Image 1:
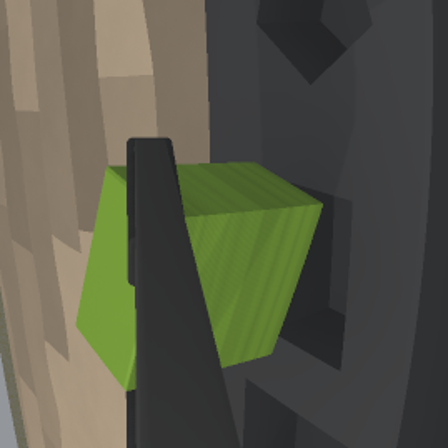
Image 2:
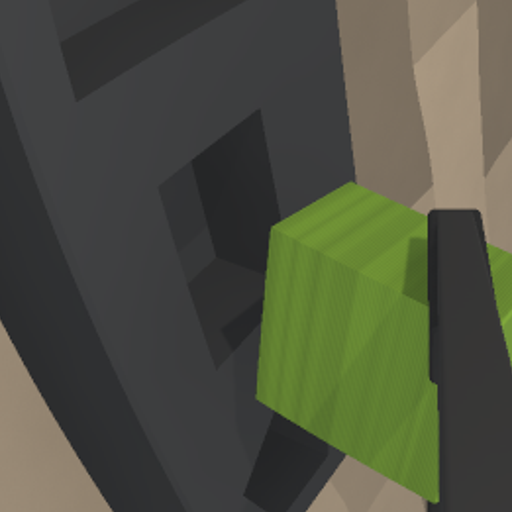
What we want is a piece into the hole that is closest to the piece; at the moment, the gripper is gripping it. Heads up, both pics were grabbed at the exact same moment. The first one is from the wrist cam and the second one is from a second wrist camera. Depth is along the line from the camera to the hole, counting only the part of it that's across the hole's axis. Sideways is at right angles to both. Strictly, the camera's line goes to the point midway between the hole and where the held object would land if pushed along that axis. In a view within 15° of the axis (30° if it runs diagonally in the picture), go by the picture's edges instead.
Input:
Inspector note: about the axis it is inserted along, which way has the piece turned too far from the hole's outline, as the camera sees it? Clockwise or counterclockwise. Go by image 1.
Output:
clockwise
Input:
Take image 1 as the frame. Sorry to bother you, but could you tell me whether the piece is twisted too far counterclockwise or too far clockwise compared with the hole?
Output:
Clockwise
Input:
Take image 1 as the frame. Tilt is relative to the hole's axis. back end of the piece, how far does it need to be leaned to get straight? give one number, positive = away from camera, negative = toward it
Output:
+7°
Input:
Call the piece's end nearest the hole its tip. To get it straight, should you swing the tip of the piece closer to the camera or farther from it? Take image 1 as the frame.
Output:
closer
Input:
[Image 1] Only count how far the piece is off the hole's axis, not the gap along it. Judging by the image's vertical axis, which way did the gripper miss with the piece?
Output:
Up
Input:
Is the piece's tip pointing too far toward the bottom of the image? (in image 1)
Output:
Yes
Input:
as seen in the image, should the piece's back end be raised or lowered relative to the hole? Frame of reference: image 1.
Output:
it should be lowered.
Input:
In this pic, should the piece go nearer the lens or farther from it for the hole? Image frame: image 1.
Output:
Farther
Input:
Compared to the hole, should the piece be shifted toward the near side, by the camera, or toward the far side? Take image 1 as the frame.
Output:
Toward the far side, 3 mm.
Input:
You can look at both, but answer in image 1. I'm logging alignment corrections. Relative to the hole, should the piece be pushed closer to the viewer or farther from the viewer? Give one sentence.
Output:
It should be pushed farther from the viewer.
